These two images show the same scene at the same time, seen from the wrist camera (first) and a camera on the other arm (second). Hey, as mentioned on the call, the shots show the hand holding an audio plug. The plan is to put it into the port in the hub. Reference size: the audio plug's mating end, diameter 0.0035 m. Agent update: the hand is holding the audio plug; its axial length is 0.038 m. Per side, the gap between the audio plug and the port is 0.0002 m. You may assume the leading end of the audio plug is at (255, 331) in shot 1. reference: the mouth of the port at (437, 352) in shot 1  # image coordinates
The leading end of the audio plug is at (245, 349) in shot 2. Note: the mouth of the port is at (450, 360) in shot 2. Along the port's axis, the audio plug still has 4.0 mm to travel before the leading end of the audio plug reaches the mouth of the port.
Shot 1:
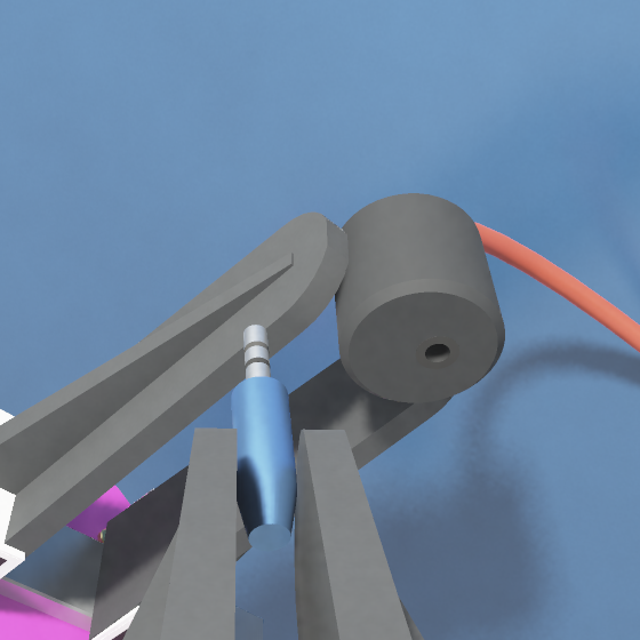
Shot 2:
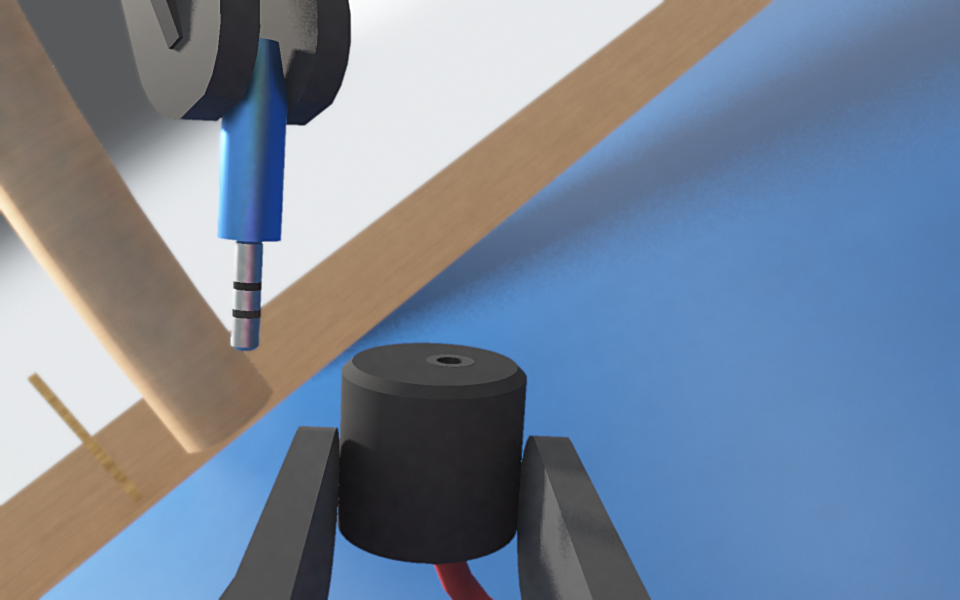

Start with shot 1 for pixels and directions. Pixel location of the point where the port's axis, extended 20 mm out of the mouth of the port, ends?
(455, 447)
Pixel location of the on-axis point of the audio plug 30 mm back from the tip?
(266, 485)
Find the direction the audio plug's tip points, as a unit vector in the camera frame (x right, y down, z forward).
[-0.11, -0.62, 0.78]
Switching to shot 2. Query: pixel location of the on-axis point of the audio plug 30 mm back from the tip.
(254, 108)
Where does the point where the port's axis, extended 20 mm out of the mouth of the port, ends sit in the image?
(457, 222)
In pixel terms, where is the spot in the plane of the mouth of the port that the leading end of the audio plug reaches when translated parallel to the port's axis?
(244, 379)
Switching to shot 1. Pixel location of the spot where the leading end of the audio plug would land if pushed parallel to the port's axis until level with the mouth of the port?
(255, 314)
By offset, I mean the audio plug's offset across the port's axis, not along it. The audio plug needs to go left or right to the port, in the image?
Right
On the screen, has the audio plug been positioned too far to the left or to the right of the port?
It has been positioned too far to the left.
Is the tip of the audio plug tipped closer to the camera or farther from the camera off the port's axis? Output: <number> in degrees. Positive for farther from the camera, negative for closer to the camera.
1
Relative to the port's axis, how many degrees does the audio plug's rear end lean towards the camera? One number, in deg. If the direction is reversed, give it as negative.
1
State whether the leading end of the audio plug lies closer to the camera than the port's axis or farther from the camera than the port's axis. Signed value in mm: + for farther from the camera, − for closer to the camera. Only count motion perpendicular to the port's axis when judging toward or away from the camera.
-11.4
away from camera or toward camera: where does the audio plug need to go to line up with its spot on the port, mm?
away from camera, 11.4 mm
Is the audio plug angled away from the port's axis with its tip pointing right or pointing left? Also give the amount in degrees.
left, 3°
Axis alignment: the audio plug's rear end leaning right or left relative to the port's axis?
right
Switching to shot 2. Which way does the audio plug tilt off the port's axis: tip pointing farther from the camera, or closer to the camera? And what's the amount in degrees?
closer, 3°
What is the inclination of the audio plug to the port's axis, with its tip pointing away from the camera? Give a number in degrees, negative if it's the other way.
-3
